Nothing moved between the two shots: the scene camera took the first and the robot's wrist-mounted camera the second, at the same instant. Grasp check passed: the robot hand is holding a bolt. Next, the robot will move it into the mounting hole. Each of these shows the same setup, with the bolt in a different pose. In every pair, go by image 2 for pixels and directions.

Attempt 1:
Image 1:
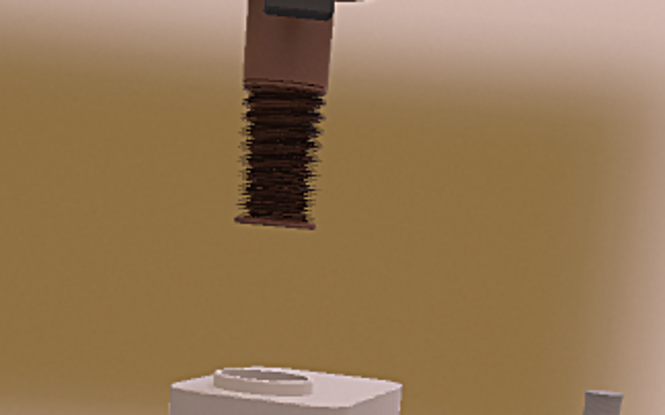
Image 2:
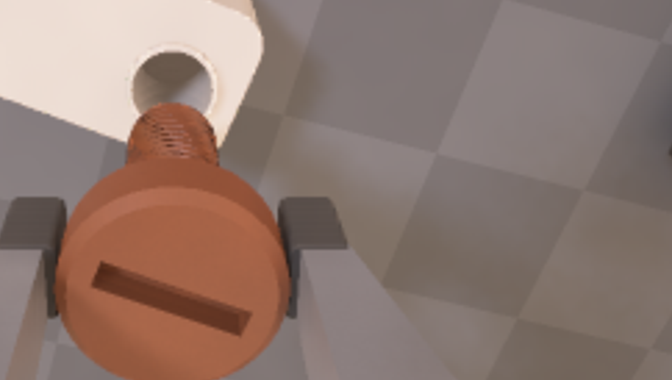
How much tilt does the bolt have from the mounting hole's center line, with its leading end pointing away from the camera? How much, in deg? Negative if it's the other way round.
0

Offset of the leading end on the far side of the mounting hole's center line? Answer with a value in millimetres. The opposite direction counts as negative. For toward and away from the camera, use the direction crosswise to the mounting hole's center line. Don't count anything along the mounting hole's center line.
0

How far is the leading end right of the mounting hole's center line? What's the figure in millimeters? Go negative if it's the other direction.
0

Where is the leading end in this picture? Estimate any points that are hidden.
[172, 142]

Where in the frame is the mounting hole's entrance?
[172, 90]

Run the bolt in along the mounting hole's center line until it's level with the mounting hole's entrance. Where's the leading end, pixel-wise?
[172, 90]

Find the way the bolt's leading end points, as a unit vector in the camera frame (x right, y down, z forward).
[0.00, -0.46, 0.89]

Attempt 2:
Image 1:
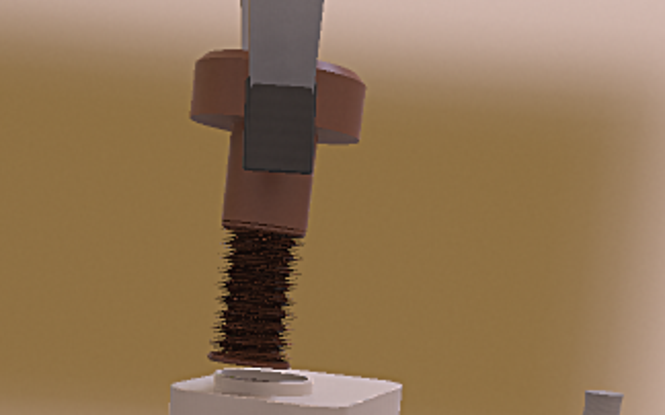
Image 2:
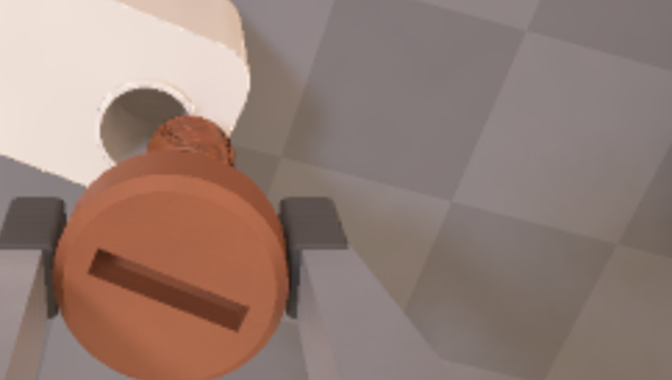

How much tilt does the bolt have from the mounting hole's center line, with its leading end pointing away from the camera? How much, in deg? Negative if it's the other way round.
2

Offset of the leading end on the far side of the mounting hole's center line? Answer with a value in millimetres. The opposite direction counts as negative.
3

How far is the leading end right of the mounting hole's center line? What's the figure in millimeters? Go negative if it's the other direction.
10

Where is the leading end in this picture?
[190, 155]

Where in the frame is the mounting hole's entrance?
[146, 132]

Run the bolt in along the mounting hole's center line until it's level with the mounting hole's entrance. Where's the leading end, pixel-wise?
[190, 150]

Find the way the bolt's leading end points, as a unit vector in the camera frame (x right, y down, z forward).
[0.07, -0.39, 0.92]

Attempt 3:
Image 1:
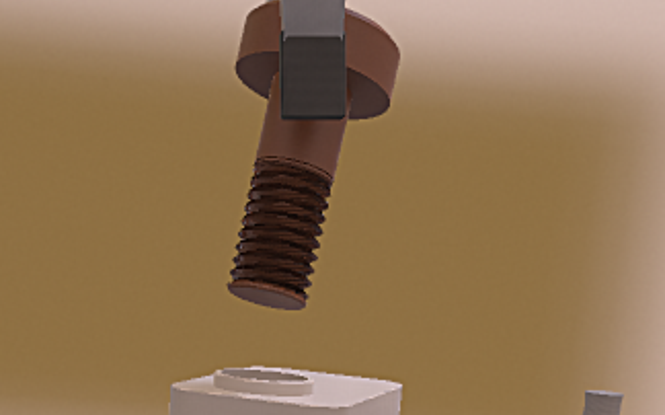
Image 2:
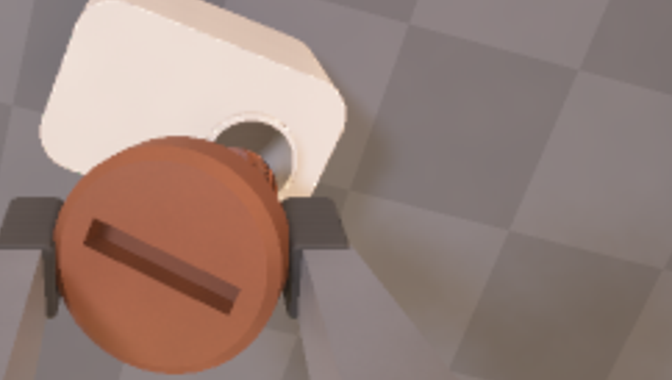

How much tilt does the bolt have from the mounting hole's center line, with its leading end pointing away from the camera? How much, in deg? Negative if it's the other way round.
12

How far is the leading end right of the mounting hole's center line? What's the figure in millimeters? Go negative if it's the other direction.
-5

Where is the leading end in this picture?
[235, 189]

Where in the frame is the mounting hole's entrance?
[250, 162]

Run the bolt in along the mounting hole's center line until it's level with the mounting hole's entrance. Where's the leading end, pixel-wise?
[230, 164]

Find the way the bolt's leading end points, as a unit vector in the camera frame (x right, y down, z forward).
[0.24, -0.22, 0.95]
